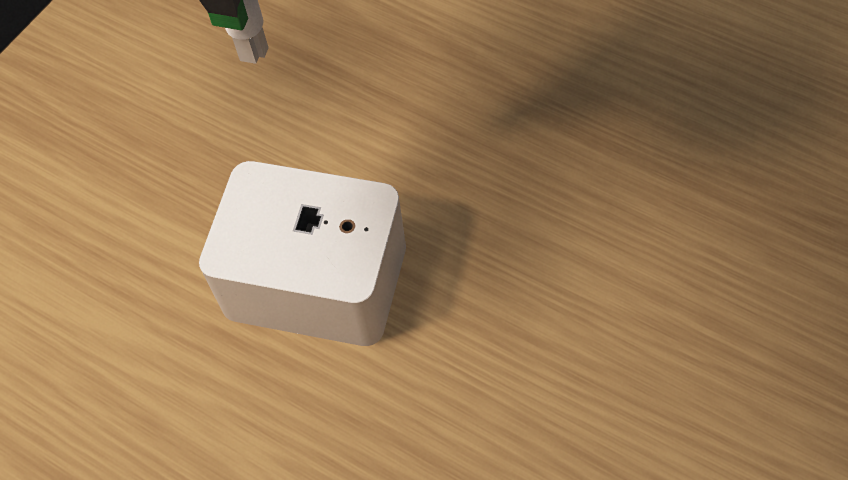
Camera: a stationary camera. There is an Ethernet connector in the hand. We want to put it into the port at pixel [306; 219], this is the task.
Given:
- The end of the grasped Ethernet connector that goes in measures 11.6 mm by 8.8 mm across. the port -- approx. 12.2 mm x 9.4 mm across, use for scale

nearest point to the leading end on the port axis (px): (273, 106)
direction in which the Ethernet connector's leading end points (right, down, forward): [0.06, 0.48, 0.87]
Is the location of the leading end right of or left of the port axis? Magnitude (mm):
1.3 mm left
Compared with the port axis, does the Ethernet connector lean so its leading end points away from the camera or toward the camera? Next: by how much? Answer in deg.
0.2° away
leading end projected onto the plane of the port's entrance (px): (288, 168)
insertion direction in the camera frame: [0.05, 0.49, 0.87]
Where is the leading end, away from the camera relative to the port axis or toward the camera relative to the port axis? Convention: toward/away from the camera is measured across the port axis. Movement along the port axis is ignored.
away
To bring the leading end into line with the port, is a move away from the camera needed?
no
